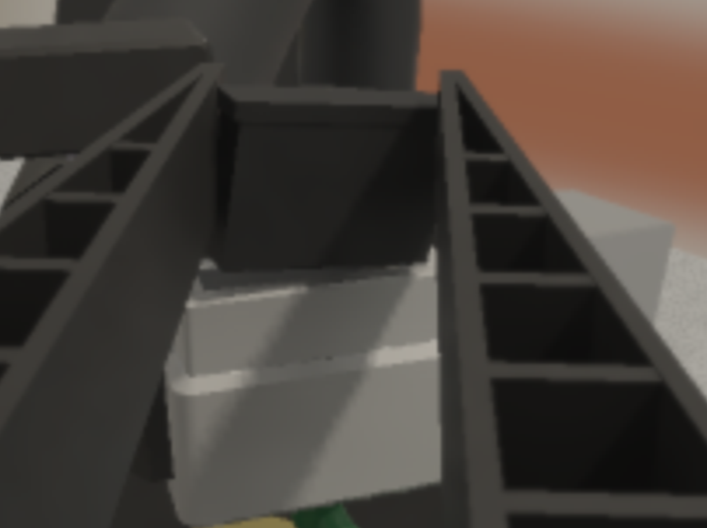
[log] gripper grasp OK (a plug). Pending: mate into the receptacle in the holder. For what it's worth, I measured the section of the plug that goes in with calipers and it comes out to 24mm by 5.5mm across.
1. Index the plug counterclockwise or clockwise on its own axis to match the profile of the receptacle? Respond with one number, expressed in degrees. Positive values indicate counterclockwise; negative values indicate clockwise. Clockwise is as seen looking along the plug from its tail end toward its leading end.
-8.4
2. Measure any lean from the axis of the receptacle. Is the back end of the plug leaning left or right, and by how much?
Right, 8.8°
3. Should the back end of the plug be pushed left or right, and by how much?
Left, 8.8°
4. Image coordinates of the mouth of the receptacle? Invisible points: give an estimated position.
[311, 266]
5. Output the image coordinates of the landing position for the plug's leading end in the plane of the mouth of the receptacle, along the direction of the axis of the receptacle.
[318, 276]
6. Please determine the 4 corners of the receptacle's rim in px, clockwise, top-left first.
[193, 270], [408, 244], [427, 263], [204, 291]
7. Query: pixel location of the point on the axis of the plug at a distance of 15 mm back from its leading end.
[338, 124]
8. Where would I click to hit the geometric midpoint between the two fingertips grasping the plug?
[331, 127]
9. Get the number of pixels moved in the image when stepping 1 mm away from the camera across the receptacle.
3.4
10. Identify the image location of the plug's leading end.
[318, 259]
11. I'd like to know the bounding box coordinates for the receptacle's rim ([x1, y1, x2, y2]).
[193, 244, 427, 291]
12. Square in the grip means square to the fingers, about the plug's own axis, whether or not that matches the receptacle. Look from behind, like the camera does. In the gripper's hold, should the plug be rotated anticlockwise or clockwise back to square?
It should be rotated clockwise by 28.5 degrees.
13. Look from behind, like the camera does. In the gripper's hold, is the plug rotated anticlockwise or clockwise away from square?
It's rotated anticlockwise by 28.5 degrees.
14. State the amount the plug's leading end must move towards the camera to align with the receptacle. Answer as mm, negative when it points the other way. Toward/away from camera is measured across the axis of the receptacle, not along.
-2.7
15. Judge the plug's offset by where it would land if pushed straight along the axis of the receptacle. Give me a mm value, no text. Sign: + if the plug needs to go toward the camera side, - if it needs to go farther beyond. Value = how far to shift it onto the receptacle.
-2.7
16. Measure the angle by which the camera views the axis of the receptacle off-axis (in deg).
68.0°
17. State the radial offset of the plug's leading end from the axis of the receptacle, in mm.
2.8 mm
